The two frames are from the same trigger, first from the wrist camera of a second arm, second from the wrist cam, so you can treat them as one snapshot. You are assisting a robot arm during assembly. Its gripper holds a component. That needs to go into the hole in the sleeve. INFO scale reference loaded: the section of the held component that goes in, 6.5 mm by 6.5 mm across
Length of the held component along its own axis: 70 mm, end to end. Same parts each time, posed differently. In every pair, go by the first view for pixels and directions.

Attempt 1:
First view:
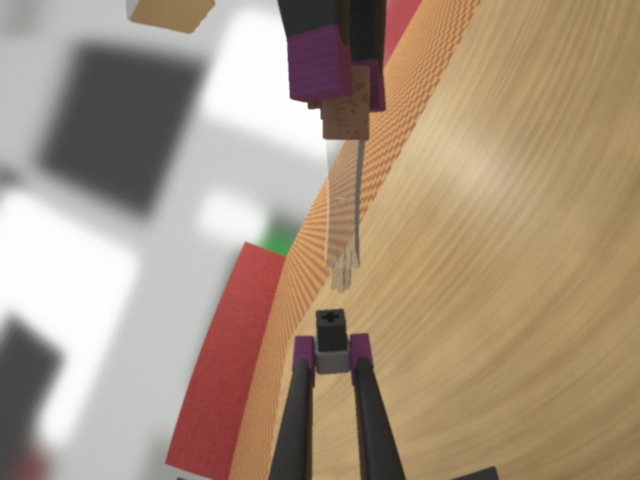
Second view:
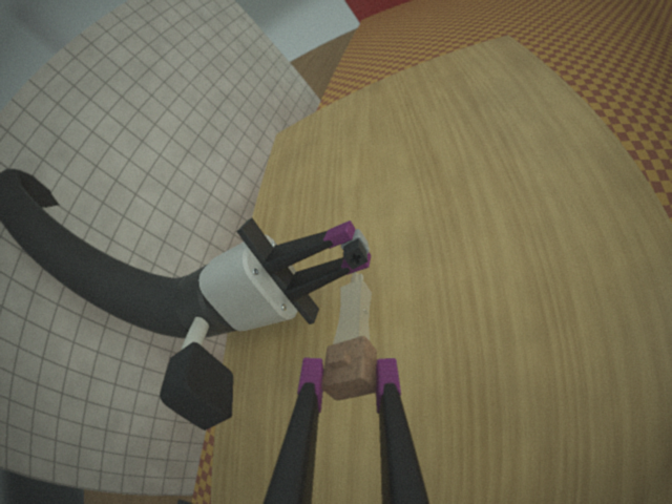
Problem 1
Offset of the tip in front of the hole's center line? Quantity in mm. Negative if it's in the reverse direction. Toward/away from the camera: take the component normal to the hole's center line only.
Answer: +1.3
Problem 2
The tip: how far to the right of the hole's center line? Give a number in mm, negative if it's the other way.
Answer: +4.0
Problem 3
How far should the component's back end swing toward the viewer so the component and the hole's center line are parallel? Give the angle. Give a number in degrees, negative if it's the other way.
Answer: -5
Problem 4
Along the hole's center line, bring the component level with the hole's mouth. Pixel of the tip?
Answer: (341, 318)

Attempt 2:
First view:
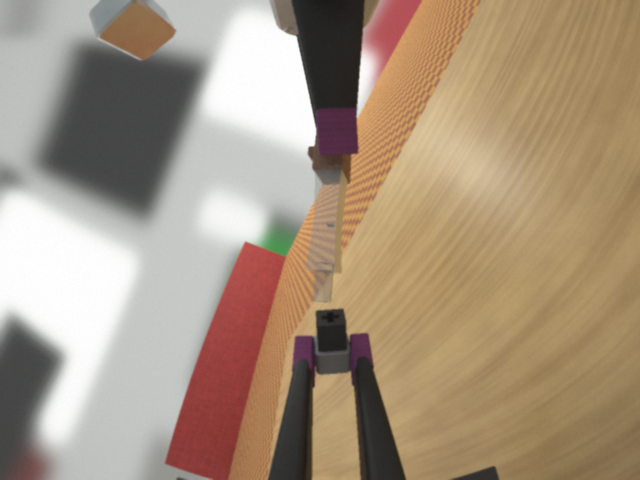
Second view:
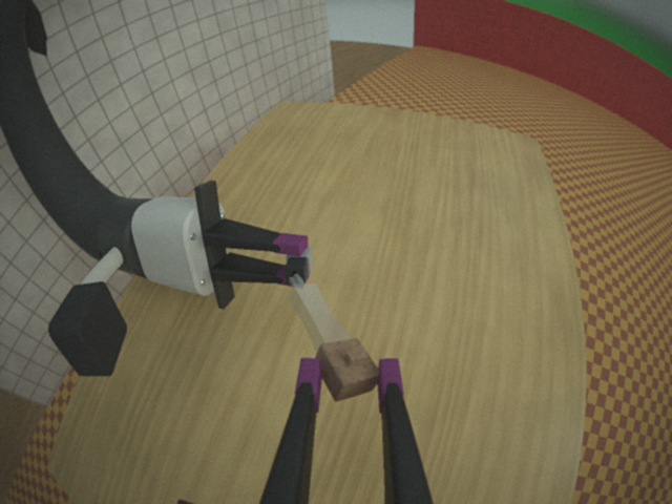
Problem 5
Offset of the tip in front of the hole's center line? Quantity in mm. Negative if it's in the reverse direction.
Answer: -1.3
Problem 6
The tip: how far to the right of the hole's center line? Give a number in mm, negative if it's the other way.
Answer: -2.9
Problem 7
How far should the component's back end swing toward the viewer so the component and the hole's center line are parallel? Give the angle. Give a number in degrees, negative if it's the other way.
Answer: +29
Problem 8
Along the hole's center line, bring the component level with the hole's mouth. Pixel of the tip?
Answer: (322, 315)
